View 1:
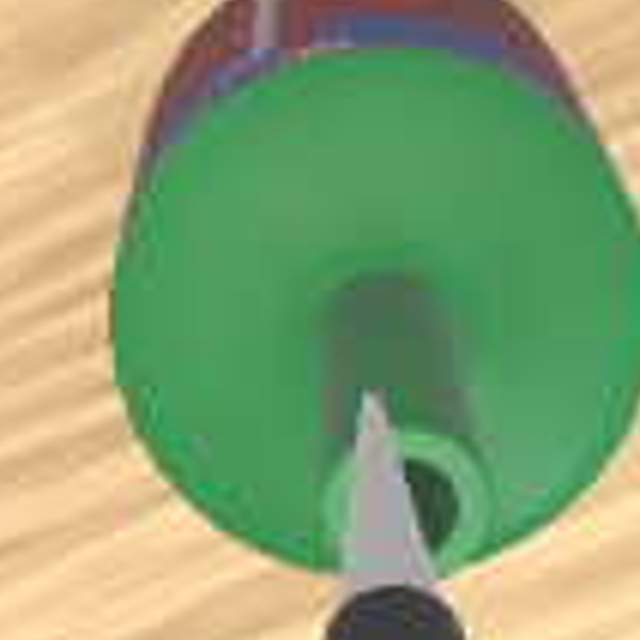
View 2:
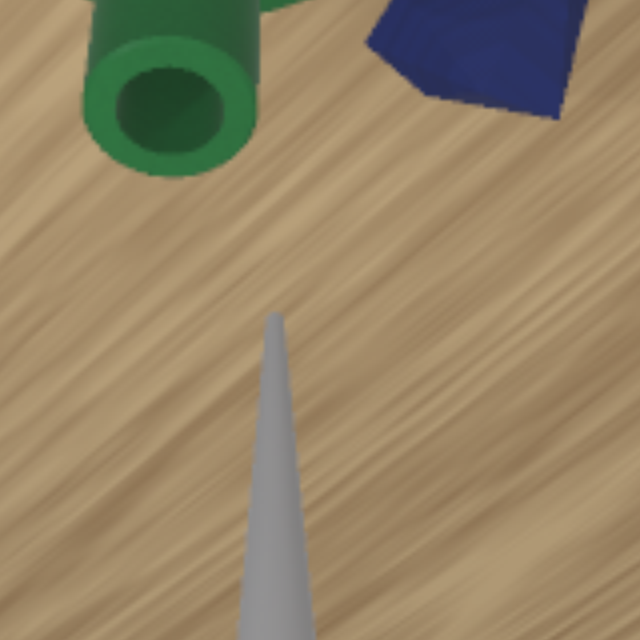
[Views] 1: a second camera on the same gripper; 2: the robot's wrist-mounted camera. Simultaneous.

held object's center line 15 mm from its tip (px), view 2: (275, 452)
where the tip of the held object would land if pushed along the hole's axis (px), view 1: (366, 352)
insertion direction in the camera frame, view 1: [-0.01, -0.37, 0.93]
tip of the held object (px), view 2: (274, 319)
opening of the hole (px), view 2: (169, 111)
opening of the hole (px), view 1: (405, 509)
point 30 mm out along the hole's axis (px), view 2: (152, 362)
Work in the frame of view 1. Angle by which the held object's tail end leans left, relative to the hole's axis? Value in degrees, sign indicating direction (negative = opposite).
0
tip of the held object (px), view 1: (371, 401)
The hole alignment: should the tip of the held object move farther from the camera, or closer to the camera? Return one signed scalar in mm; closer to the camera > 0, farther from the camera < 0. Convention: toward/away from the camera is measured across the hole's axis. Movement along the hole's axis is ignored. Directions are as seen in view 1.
-14.0
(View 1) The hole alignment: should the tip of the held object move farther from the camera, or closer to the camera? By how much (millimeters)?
14.0 mm farther
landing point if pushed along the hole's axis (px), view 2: (275, 216)
